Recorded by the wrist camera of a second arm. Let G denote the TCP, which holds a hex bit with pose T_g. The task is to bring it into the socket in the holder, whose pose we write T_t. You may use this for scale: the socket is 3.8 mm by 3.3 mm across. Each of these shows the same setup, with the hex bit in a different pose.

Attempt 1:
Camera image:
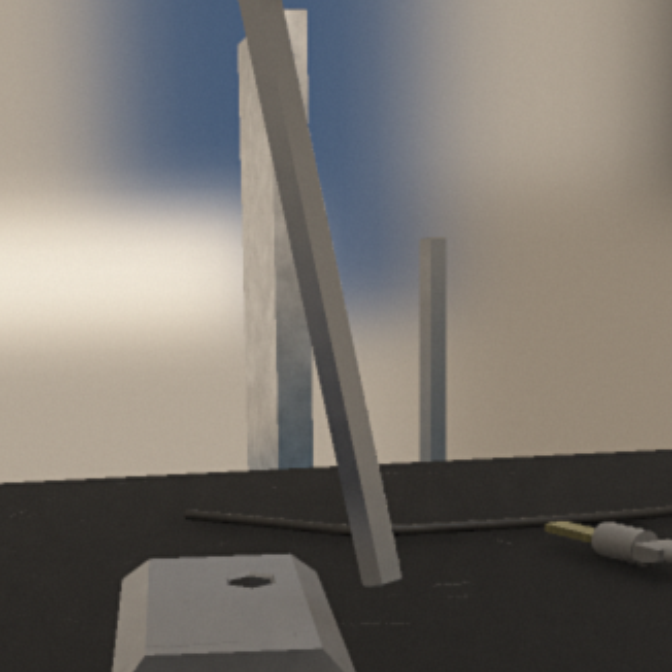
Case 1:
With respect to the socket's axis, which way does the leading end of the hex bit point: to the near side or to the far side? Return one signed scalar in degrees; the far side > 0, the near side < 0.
-4.7
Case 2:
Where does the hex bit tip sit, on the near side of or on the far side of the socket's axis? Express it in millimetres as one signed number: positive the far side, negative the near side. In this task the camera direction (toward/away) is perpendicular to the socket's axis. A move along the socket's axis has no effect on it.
-2
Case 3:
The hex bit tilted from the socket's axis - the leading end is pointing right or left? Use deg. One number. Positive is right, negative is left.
+11.4
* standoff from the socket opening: 0 mm

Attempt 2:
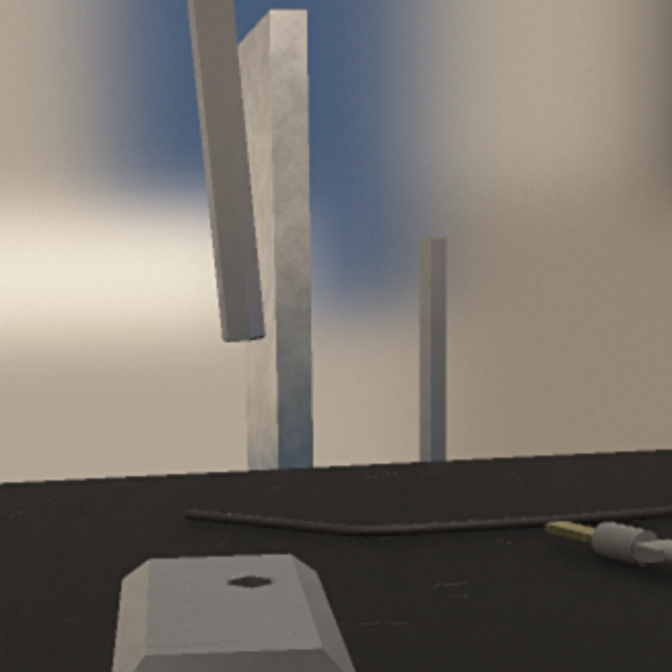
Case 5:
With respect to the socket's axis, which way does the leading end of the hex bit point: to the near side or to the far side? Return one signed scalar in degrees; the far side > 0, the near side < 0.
-2.6
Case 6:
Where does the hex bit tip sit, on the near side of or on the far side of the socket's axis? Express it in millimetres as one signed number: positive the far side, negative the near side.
+2
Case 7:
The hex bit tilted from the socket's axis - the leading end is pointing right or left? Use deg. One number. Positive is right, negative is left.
+4.4
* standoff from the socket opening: 19 mm

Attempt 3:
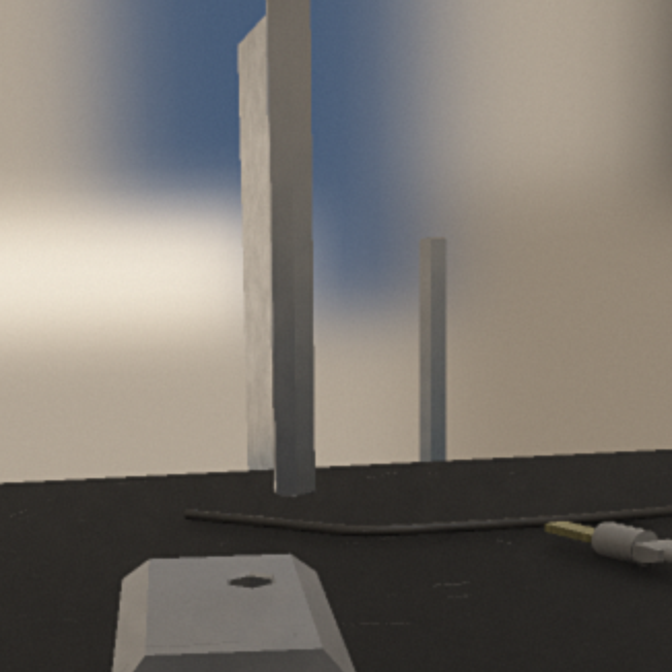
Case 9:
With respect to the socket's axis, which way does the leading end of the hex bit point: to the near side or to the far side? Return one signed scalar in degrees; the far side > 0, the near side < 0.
0.0
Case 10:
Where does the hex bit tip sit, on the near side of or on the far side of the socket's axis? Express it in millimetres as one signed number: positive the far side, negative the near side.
-1
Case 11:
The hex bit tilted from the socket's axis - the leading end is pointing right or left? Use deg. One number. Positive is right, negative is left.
0.0
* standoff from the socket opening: 7 mm

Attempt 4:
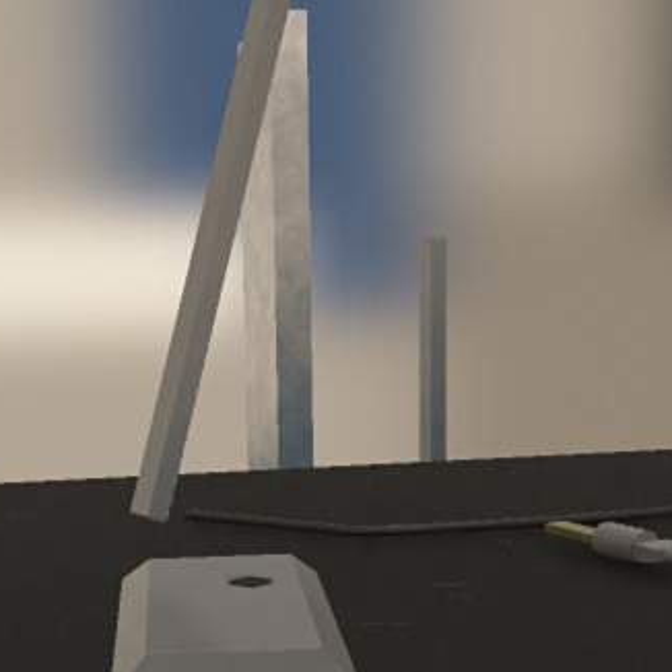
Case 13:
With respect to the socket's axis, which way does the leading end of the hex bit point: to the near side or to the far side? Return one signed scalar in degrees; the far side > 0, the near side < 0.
-14.0
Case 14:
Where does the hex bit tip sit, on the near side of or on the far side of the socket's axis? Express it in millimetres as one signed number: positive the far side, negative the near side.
+4
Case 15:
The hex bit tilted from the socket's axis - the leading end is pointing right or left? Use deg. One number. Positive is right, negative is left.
-15.2
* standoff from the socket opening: 4 mm

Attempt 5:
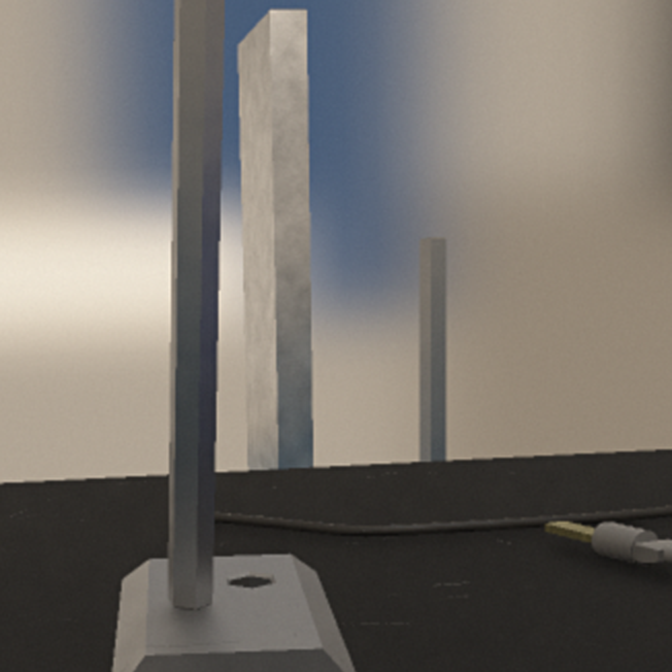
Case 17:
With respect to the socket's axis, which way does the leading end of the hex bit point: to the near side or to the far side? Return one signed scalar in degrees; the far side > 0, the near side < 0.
+2.2
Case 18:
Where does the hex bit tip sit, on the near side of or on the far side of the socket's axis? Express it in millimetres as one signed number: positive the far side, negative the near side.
-6
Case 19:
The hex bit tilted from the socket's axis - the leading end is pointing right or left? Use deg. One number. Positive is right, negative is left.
-2.7
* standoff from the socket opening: 0 mm

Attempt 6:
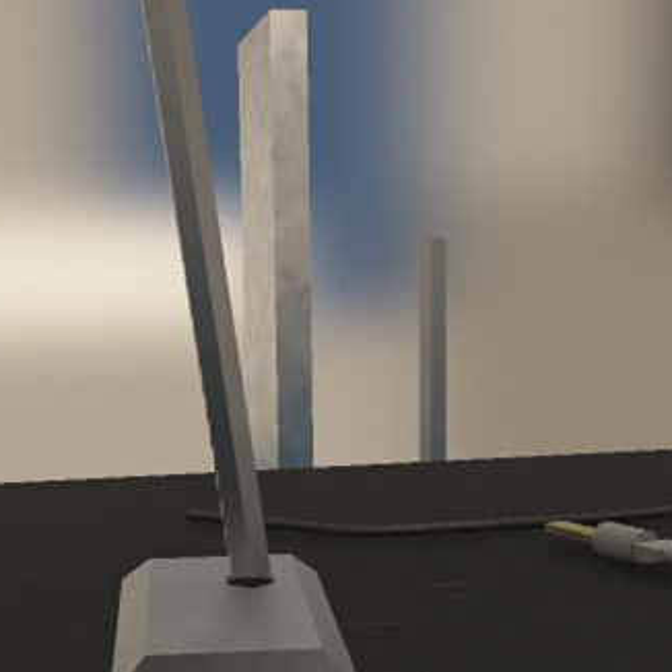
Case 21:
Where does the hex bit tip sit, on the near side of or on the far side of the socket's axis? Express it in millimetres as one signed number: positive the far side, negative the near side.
0
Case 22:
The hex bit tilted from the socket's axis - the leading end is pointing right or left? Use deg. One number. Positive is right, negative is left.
+7.1
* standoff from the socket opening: 0 mm

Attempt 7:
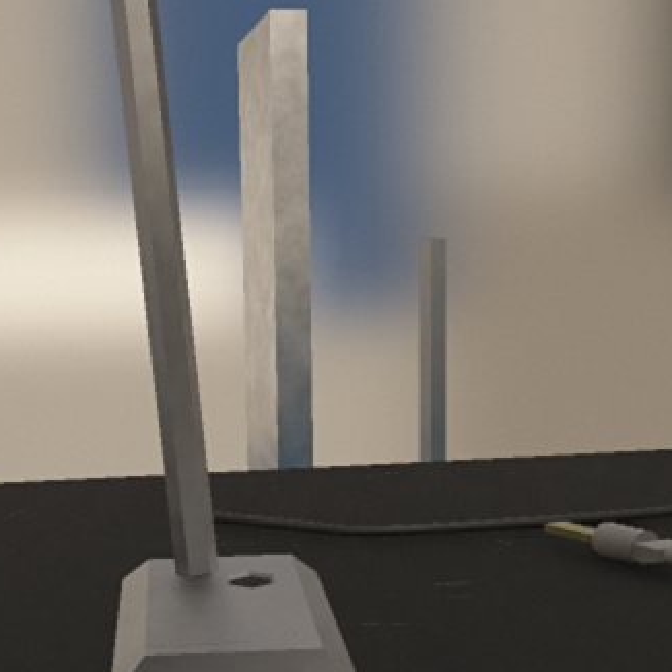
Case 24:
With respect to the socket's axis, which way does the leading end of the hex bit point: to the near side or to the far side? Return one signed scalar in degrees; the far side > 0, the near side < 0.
-4.7
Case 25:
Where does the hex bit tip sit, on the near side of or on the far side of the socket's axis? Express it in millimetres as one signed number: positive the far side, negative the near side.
+1
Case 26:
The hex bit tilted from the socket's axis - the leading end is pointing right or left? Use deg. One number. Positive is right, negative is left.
+4.5
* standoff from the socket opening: 0 mm

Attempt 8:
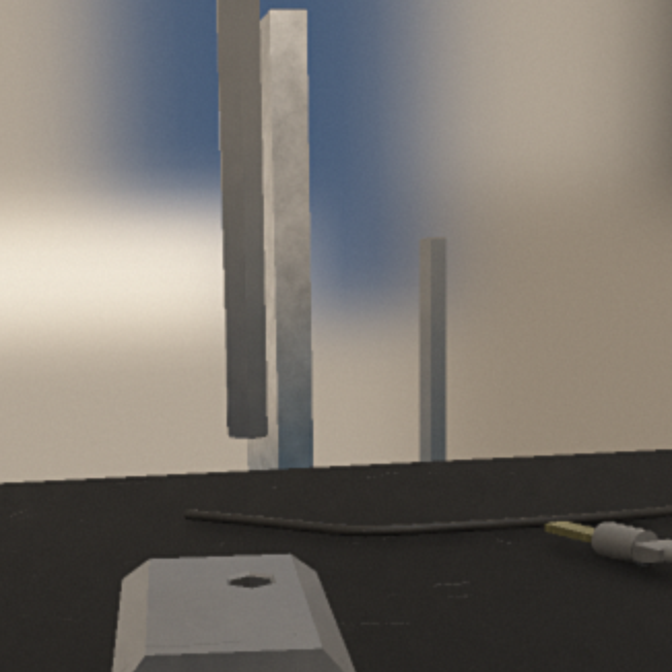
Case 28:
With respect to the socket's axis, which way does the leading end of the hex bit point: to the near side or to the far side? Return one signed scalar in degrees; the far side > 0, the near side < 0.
0.0
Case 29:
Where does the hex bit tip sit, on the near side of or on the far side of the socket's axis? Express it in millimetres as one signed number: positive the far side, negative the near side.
0
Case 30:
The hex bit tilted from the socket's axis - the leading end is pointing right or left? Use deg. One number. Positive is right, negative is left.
0.0
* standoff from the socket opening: 12 mm
